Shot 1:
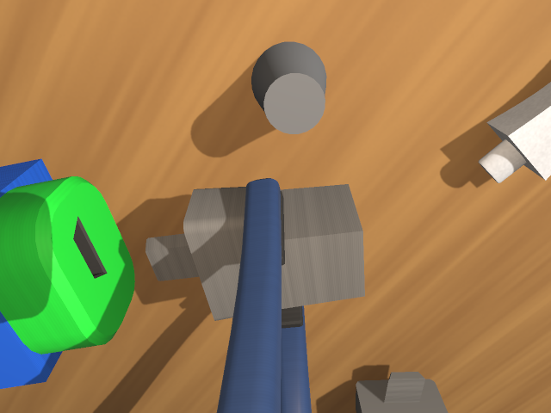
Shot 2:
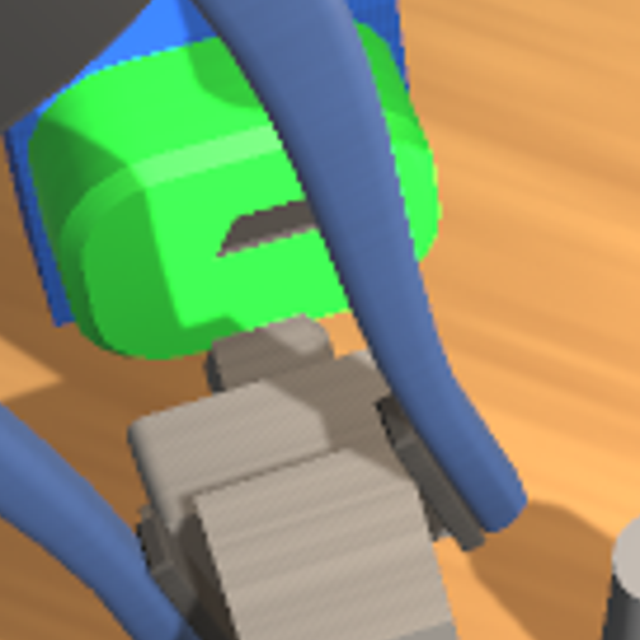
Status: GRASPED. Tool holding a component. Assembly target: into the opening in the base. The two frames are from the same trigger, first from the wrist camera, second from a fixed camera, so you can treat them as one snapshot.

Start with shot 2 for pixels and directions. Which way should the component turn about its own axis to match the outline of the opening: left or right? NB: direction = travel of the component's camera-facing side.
Right
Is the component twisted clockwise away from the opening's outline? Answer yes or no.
No
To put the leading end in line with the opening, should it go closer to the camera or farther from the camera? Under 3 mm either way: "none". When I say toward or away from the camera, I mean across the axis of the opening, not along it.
none
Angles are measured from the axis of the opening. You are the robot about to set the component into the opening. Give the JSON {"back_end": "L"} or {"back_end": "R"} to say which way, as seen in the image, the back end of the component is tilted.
{"back_end": "L"}
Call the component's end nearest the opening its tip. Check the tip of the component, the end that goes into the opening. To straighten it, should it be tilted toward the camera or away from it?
Toward the camera
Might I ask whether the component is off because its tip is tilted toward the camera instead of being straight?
No
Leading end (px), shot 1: x=153, y=262
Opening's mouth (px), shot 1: x=88, y=252
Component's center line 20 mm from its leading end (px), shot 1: x=236, y=252
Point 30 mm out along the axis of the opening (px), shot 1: x=217, y=229
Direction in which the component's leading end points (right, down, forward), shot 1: [-0.99, 0.12, 0.07]
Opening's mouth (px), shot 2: x=291, y=219
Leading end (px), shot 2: x=261, y=335
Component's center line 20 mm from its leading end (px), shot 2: x=305, y=485
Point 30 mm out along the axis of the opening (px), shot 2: x=373, y=438
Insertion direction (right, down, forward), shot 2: [-0.37, -0.65, 0.67]
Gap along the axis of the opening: 13 mm
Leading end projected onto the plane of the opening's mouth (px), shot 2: x=229, y=245
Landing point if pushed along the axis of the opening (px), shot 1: x=102, y=271
